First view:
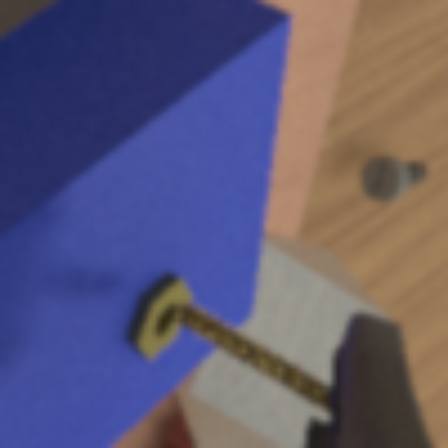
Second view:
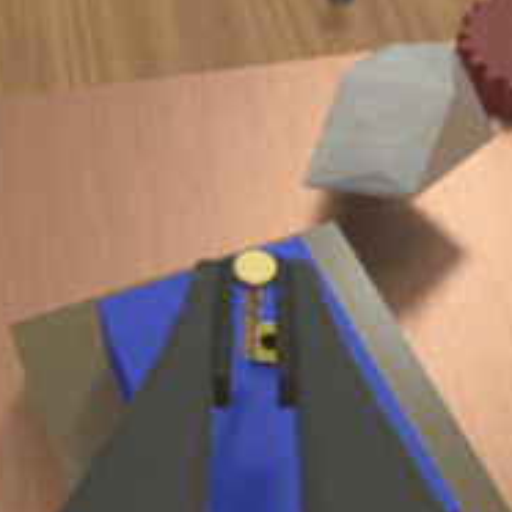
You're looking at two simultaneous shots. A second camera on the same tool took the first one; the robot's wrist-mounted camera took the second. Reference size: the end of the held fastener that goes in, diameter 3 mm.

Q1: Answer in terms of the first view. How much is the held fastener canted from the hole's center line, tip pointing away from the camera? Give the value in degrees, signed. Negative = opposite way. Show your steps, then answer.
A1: If it were straight, the held fastener would be seen about 67° from end-on
It's seen about 68° from end-on
Its rear end leans 68 - 67 = 1° farther from the camera, so its tip points closer to the camera
So: -1

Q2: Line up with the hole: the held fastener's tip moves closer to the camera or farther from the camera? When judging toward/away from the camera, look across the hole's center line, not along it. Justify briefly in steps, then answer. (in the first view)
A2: The first view: tip at (181, 310), hole at (165, 320)
The second view: tip at (248, 352), hole at (270, 341)
Let g be the gap along the axis, d the offset away from the first view's camera, and s the offset downward in the first view
s ≈ -1.7 mm
In the first view it looks 1.0 mm out along the axis: 0.92 g + 0.39 d = 1.0
In the second view it looks -2.1 mm out along the axis: 0.58 g + 0.75 d - 0.32 s = -2.1
Solving: g = 3.8 mm, d = -6.5 mm
So: Farther

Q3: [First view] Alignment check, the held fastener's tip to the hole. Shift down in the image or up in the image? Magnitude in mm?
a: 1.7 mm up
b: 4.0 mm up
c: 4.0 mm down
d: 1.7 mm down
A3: d

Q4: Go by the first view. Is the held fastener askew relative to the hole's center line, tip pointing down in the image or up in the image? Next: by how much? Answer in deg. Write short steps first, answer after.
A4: Tip at (181, 310)
10 mm back along its center line: (255, 355)
If it were straight, that would be at (256, 351)
The difference has a component of 3.9 px down in the image
At about 9.21 px/mm, that's 3.9 / 9.21 = 0.4 mm
Its rear end leans asin(0.4 / 10) = 2° that way, so its tip points up in the image
So: 2° up
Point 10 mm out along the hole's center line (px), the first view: (238, 359)
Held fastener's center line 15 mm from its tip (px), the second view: (252, 304)
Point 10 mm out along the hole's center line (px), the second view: (271, 310)
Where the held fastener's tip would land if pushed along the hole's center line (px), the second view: (248, 363)
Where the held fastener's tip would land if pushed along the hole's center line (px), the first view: (152, 295)

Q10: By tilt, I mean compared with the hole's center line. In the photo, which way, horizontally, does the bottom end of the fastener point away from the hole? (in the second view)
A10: Left
